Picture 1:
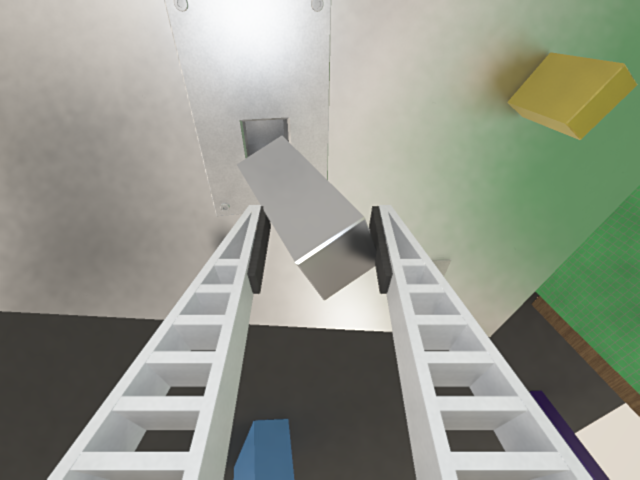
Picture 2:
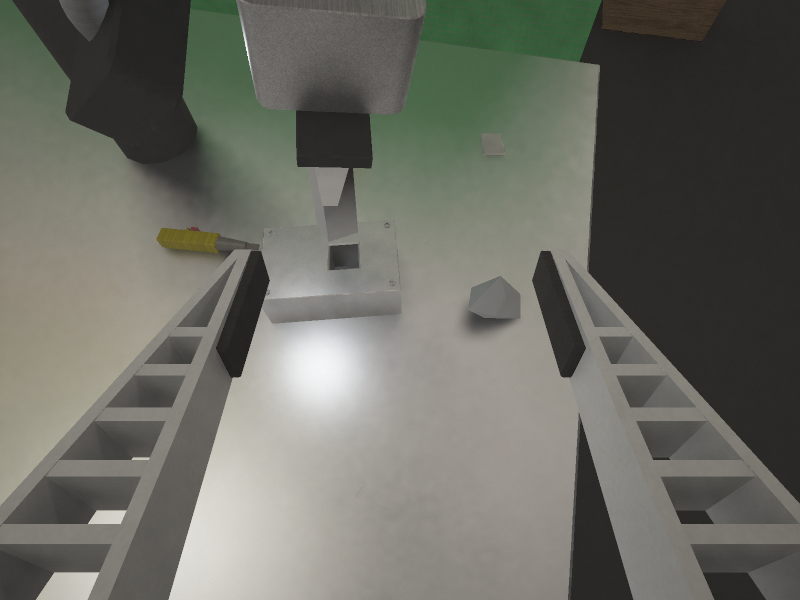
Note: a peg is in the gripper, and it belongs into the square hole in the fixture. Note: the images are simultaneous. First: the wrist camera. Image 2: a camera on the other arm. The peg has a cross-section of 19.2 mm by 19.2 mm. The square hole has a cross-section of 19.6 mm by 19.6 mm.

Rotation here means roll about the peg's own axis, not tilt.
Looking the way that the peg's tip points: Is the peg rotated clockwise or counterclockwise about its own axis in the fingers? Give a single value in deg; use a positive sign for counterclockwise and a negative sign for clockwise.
23
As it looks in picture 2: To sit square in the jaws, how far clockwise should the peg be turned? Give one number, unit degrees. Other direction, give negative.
23
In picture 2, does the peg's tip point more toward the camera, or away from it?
away
